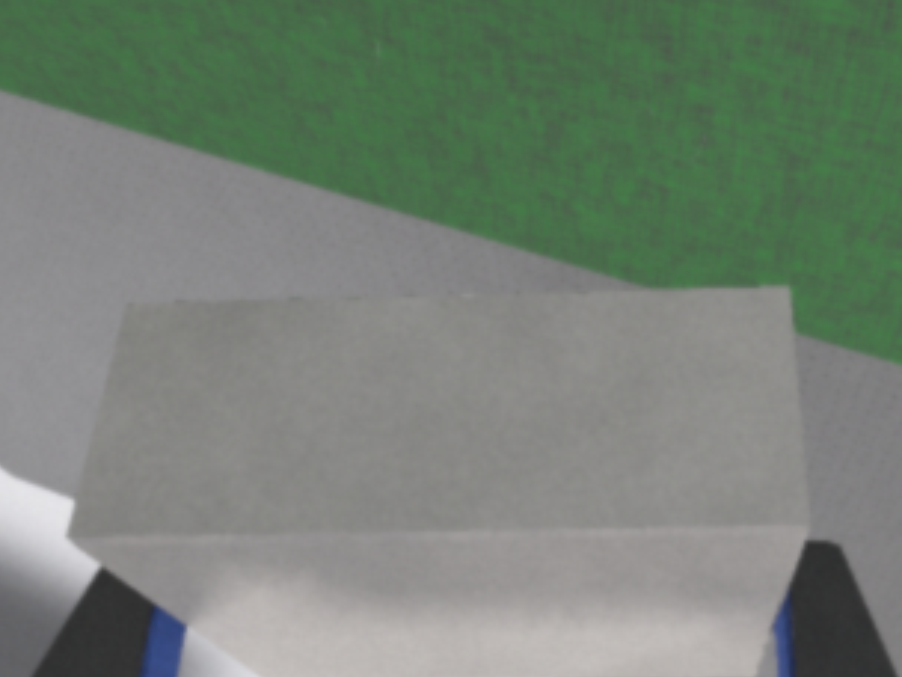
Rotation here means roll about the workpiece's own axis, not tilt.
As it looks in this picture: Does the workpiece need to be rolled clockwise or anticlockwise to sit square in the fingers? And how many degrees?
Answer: 2 deg clockwise
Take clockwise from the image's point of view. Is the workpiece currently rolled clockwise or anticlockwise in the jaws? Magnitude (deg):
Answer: 2 deg anticlockwise
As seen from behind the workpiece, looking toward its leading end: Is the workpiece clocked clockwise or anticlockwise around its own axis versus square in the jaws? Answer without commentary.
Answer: Anticlockwise
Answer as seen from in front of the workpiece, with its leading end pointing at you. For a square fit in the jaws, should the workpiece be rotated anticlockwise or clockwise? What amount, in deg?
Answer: 2 deg anticlockwise
